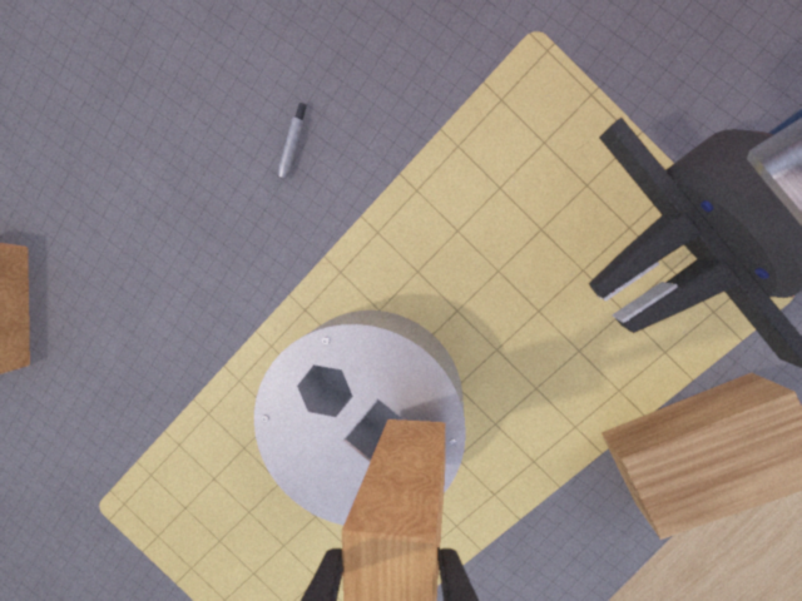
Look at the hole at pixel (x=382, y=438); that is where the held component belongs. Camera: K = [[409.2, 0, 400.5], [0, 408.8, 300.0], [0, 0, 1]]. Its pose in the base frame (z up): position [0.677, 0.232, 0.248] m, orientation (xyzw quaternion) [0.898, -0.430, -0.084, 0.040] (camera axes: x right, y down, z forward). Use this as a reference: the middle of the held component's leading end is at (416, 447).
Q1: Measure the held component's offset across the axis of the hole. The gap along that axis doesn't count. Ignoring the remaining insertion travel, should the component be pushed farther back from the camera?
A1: Yes.
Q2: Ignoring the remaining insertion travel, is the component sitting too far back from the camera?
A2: No.
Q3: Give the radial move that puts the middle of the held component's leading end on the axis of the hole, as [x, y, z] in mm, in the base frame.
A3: [-13.7, 17.2, 0.0]
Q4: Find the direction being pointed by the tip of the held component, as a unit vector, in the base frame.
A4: [0.00, -0.03, -1.00]
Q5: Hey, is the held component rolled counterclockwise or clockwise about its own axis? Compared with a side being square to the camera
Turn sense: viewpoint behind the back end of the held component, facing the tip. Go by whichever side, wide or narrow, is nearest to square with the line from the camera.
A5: Counterclockwise
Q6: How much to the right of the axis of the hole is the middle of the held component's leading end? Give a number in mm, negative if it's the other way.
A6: 21
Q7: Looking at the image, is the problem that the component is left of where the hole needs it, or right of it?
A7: It's right of it.
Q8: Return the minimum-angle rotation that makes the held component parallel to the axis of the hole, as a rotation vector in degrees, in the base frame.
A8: [2, 0, 0]
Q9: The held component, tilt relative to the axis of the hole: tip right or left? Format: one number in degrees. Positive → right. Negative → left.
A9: 2
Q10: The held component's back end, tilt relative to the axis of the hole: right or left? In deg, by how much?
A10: Left, 2°
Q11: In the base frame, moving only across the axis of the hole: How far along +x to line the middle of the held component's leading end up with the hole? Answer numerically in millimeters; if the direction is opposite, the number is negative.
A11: -14
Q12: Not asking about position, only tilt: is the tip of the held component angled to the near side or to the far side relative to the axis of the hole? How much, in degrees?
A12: Far side, 1°
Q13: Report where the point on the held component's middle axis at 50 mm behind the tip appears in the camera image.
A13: (405, 497)
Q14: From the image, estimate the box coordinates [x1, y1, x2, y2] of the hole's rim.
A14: [344, 400, 422, 474]
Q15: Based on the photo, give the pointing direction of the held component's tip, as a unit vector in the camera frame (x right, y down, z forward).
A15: [0.14, -0.13, 0.98]
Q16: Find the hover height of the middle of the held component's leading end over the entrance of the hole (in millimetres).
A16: 9 mm
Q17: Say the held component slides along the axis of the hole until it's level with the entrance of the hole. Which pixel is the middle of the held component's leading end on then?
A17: (417, 439)
